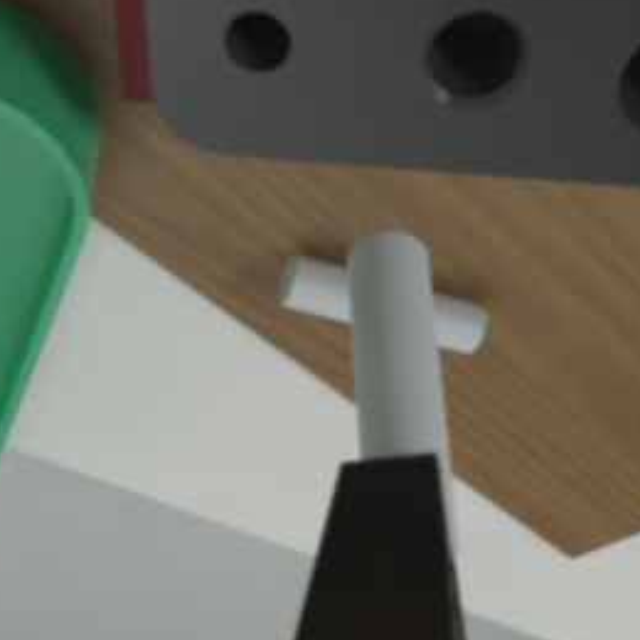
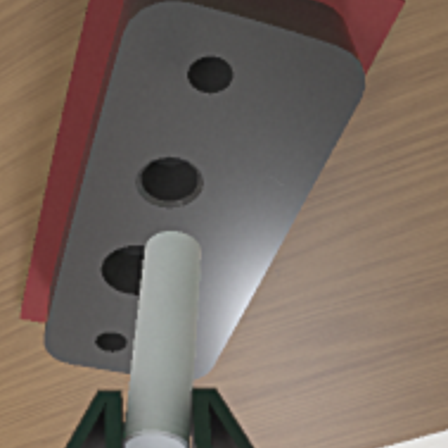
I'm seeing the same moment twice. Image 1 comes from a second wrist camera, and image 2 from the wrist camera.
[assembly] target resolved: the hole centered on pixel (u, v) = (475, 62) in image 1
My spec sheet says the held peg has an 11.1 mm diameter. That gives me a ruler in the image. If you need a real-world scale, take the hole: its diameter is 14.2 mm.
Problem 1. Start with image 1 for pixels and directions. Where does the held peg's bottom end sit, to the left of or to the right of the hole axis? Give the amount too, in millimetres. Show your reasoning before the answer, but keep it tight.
Tip at (386, 258), hole at (475, 62)
Gap along the axis ≈ 38.4 mm
Pushed straight in, it lands at (378, 73)
Its miss has a component of 97.1 px to the left
Scale that way ≈ 6.6 px/mm
Offset = 97.1 / 6.6 = 14.7 mm
Answer: 14.7 mm left

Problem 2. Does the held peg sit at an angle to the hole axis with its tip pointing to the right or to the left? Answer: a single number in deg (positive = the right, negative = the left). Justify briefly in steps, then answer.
Tip at (386, 258)
30 mm back along its center line: (403, 446)
If it were straight, that would be at (394, 438)
The difference has a component of 7.4 px to the right
At about 8.08 px/mm, that's 7.4 / 8.08 = 0.9 mm
Its rear end leans asin(0.9 / 30) = 2° that way, so its tip points to the left
Answer: -2

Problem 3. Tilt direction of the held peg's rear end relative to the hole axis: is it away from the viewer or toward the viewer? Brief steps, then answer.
If it were straight, the held peg would be seen about 45° from end-on
It's seen about 48° from end-on
Its rear end leans 48 - 45 = 3° away from the viewer, so its tip points toward the viewer
Answer: Away
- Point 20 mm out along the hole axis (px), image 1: (485, 153)
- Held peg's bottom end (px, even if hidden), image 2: (173, 249)
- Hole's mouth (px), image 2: (169, 183)
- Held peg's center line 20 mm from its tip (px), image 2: (166, 328)
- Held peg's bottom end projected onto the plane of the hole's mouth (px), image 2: (172, 135)

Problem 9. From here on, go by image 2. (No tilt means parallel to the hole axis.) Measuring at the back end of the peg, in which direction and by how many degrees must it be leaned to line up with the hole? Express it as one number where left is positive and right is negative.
-4°

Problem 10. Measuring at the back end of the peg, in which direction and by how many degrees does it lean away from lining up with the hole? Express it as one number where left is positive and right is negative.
+4°

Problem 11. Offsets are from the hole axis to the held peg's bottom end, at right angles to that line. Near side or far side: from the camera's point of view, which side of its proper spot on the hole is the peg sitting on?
Near side

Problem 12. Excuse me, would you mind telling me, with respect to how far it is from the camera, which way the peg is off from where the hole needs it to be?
Too near the camera
